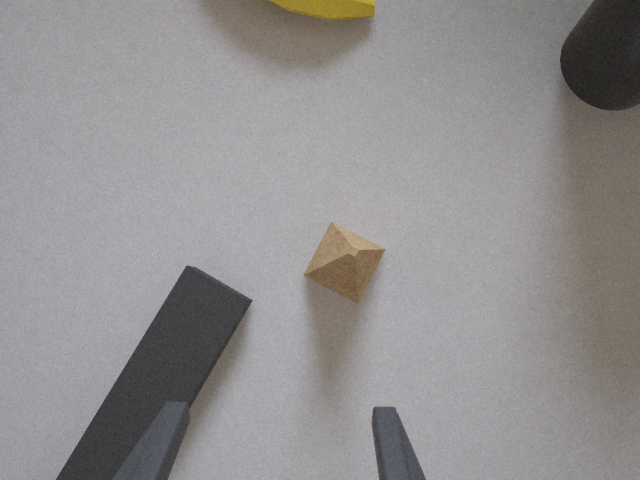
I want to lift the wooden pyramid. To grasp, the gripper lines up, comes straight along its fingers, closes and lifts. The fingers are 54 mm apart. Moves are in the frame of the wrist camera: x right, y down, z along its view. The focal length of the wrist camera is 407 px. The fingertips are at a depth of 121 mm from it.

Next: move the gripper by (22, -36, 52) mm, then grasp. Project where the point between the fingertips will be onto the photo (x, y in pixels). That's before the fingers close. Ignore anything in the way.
(344, 276)

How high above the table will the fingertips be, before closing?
33 mm

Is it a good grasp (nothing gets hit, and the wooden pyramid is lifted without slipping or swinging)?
No.

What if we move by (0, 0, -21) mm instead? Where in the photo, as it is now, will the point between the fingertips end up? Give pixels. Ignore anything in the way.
(273, 449)

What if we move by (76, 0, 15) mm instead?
(513, 393)

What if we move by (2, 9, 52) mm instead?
(296, 381)
